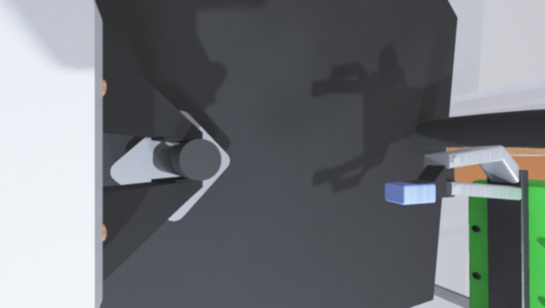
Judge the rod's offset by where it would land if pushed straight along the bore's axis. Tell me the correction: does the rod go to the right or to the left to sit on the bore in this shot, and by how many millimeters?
To the right, 2.2 millimeters

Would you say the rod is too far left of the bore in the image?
Yes

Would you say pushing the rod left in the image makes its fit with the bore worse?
Yes

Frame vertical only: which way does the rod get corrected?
Toward the top

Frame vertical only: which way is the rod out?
Toward the bottom

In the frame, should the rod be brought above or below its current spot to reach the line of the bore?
Above
